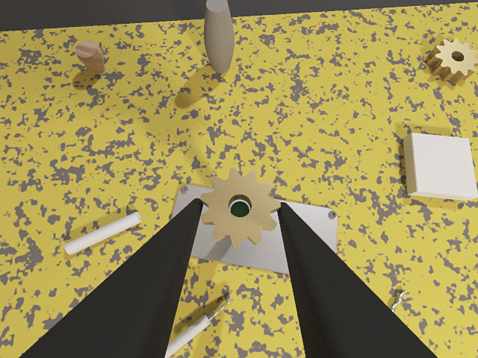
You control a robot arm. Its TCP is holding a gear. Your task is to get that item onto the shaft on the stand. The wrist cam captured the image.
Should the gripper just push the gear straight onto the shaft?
Yes. It's lined up and straight, so guide it straight on.
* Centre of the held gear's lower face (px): [239, 210]
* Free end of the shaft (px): [239, 210]
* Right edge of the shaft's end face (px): [249, 210]
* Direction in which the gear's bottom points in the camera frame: [-0.02, 0.29, 0.96]
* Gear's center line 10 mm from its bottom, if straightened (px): [239, 206]
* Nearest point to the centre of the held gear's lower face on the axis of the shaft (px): [240, 210]
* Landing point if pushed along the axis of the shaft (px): [239, 210]
